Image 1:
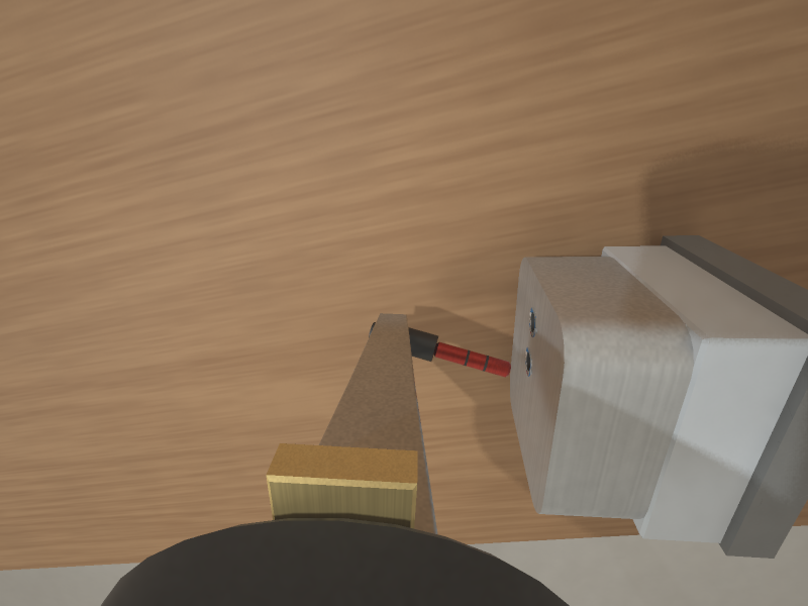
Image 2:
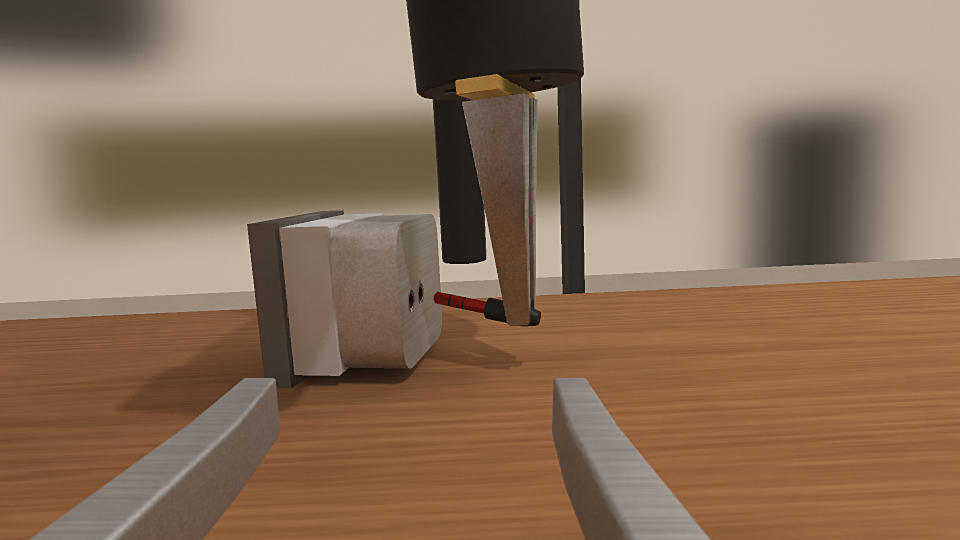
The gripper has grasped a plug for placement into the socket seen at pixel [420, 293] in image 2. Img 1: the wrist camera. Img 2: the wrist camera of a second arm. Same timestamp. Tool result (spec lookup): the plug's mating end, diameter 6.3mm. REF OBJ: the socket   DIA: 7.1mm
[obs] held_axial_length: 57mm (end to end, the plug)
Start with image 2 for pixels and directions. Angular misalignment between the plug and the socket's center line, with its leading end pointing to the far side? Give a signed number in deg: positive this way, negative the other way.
+10.7
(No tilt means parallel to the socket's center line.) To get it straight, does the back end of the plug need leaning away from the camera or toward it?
Away from the camera
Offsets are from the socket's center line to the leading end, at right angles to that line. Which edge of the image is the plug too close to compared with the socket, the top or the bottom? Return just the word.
bottom
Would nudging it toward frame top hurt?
No
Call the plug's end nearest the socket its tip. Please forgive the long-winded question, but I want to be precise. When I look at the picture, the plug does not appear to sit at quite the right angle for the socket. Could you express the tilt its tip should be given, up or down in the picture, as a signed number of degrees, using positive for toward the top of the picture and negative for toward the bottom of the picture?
-10.9°
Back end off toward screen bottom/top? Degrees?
Toward screen bottom, 10.9°
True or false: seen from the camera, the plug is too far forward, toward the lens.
False
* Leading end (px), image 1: (509, 370)
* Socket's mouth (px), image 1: (528, 361)
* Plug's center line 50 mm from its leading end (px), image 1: (387, 335)
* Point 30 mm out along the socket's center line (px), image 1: (447, 360)
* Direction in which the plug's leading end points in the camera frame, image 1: [0.96, 0.26, -0.13]
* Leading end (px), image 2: (435, 297)
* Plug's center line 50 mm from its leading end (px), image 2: (525, 315)
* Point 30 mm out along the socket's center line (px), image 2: (478, 293)
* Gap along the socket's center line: 6.0 mm
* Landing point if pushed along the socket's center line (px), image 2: (424, 297)
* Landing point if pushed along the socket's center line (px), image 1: (525, 370)
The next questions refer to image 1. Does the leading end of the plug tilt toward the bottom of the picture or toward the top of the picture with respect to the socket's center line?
Down
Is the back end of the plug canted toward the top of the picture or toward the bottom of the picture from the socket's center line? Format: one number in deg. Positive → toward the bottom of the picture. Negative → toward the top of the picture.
-15.2
